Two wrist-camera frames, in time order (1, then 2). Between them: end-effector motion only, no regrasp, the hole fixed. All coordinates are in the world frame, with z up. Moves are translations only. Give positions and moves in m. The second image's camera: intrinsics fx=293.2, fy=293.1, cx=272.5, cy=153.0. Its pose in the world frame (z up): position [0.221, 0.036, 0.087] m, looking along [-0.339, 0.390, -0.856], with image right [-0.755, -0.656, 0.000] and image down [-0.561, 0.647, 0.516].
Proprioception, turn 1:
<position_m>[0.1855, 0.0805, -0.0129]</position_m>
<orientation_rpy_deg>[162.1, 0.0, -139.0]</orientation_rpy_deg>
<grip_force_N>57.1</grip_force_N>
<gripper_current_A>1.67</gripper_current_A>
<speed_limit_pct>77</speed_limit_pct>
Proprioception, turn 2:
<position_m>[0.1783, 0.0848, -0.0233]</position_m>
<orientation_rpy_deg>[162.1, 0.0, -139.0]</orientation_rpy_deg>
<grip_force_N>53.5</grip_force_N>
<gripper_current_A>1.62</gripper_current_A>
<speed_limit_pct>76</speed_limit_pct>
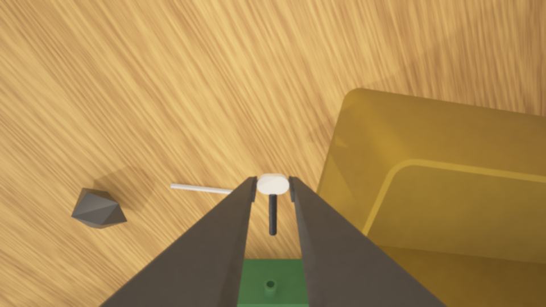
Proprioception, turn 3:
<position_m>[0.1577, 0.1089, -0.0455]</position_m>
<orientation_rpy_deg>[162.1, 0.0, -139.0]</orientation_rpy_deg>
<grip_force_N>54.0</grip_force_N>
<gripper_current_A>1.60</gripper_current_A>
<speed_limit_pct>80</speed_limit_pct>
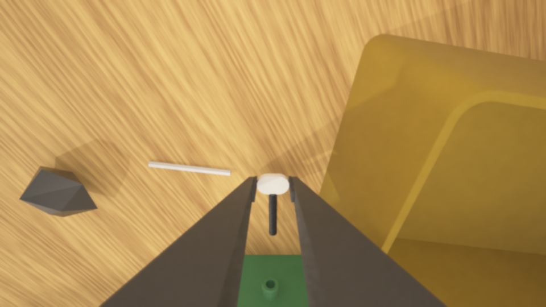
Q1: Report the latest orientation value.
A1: [162.1, 0.0, -139.0]
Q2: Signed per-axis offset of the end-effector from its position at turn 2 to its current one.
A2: [-0.0206, 0.0241, -0.0222]
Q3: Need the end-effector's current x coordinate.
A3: 0.1577
